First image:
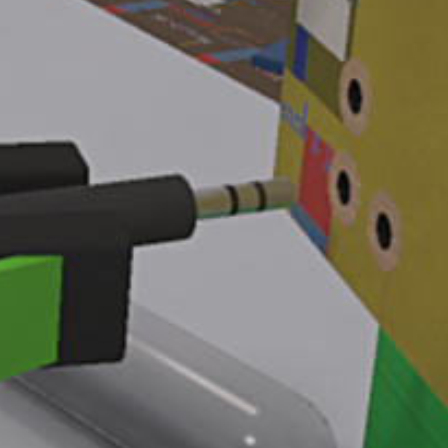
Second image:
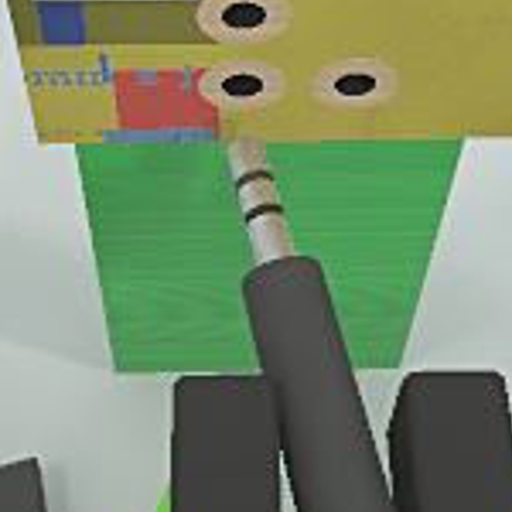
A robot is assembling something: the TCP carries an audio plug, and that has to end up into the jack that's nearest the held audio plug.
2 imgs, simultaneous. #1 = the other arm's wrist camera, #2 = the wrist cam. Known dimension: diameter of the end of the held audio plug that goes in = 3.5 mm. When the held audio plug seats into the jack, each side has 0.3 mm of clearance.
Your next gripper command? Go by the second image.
Swing the audio plug's tail end 12° left, pivoting on its leading end. Then guide it straight in.
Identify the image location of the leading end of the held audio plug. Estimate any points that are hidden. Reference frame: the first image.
(290, 192)
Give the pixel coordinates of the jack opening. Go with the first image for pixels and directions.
(343, 188)
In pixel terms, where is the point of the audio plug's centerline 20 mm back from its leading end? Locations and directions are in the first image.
(131, 213)
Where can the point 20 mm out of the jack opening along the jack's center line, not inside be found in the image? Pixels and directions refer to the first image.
(173, 196)
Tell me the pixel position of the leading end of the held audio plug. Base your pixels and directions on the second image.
(244, 142)
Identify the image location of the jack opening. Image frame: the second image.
(242, 85)
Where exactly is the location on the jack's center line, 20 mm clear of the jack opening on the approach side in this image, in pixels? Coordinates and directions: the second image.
(247, 277)
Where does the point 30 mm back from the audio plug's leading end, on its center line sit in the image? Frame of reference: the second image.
(332, 465)
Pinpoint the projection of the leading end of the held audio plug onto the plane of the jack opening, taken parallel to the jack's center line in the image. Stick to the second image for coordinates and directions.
(242, 86)
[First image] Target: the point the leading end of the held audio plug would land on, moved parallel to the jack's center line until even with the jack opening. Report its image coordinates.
(343, 189)
